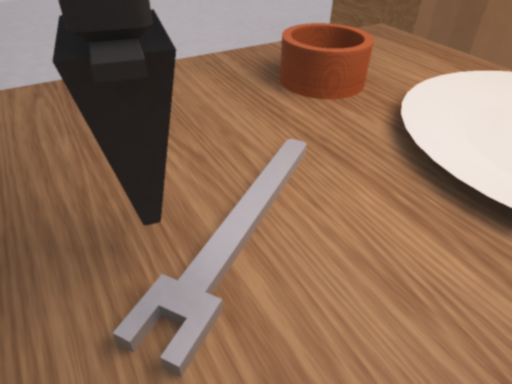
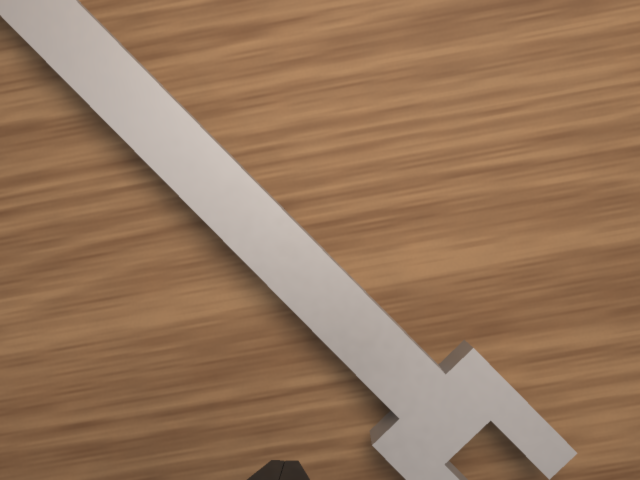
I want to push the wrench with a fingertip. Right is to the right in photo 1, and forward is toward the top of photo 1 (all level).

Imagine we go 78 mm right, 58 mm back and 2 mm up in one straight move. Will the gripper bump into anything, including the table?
No
